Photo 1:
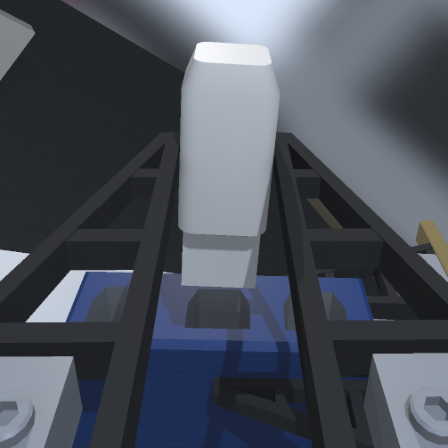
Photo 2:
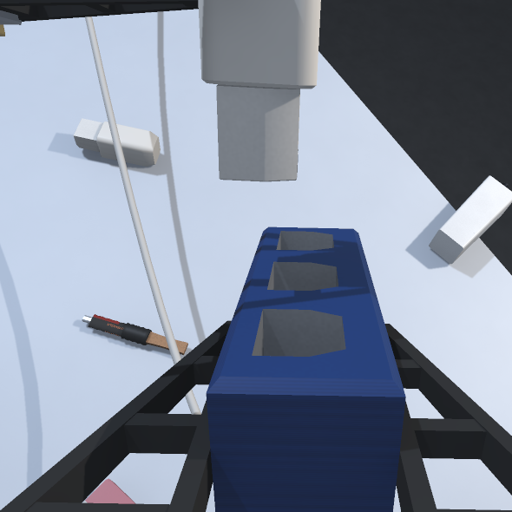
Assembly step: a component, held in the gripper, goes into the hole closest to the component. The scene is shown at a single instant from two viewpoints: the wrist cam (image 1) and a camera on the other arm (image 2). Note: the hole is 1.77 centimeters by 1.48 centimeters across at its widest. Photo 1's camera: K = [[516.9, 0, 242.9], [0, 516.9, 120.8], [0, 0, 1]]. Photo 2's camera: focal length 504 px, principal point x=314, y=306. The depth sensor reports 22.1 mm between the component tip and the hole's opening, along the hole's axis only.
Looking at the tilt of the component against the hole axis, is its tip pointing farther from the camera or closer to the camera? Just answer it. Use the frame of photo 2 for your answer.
farther

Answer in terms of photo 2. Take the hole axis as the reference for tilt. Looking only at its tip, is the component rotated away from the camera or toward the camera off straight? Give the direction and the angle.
Away from the camera, 2°

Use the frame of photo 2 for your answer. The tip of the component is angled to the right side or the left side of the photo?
It is angled to the left side.

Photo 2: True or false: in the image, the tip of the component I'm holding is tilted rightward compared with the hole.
False

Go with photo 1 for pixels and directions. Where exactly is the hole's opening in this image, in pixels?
x=218, y=308

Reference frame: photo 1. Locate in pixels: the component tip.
x=218, y=267

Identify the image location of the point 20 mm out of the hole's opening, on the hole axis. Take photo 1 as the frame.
x=219, y=251

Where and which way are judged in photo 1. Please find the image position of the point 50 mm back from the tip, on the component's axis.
x=231, y=76

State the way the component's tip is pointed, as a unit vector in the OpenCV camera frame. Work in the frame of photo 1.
[-0.07, 0.92, 0.39]

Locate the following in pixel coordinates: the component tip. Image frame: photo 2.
x=261, y=172

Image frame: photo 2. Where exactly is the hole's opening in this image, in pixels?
x=304, y=275

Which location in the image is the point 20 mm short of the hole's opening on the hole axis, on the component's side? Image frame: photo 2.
x=305, y=183

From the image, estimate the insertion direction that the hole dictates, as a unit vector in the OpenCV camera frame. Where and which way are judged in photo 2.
[-0.02, 0.91, 0.41]

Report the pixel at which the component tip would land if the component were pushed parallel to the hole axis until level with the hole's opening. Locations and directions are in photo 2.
x=263, y=274

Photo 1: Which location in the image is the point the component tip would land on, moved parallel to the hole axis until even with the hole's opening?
x=217, y=333
